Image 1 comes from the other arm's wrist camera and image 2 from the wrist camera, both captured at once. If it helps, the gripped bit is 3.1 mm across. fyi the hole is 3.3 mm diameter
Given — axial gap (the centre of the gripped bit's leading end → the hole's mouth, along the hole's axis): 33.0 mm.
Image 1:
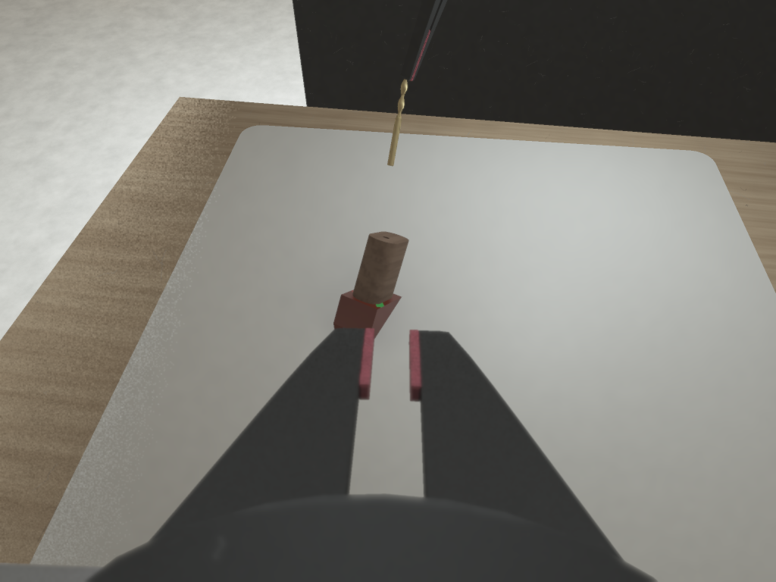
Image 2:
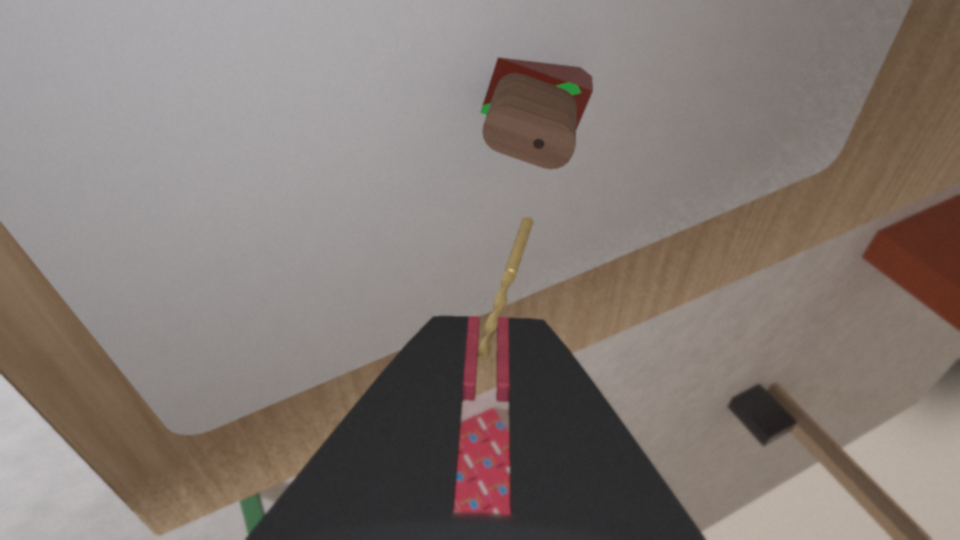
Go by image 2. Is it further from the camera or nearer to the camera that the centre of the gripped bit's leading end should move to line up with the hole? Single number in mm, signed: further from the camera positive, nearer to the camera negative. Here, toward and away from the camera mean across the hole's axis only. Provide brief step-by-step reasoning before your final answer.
Image 2: leading end at (527, 220), hole at (538, 143)
Image 1: leading end at (390, 165), hole at (386, 237)
Let g be the gap along the axis, d the offset away from image 2's camera, and s the offset to the right in image 2
s ≈ 0.1 mm
In image 2 it looks 19.7 mm out along the axis: 0.4 g + 0.92 d = 19.7
In image 1 it looks 32.5 mm out along the axis: 0.98 g + 0.02 d - 0.19 s = 32.5
Solving: g = 33.0 mm, d = 7.0 mm
Final answer: -7.0

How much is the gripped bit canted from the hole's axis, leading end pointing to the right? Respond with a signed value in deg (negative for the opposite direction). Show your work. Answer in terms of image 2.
Leading end at (527, 220)
30 mm back along its center line: (501, 298)
If it were straight, that would be at (518, 289)
The difference has a component of 15.2 px to the left
At about 4.5 px/mm, that's 15.2 / 4.5 = 3.4 mm
Its back end leans asin(3.4 / 30) = 7° that way, so its leading end points to the right
Final answer: 7

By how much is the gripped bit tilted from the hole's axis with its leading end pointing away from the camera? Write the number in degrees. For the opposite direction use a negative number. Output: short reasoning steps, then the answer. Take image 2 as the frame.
If it were straight, the gripped bit would be seen about 30° from end-on
It's seen about 37° from end-on
Its back end leans 37 - 30 = 7° further from the camera, so its leading end points nearer to the camera
Final answer: -7
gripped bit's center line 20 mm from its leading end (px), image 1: (398, 121)
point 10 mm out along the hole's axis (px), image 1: (391, 217)
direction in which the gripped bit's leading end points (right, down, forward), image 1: [-0.18, 0.97, 0.16]
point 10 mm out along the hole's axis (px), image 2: (536, 158)
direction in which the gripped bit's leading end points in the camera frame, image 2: [0.25, -0.64, 0.73]
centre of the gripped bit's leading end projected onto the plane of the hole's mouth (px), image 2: (535, 166)
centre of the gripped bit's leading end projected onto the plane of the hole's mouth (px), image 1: (371, 233)
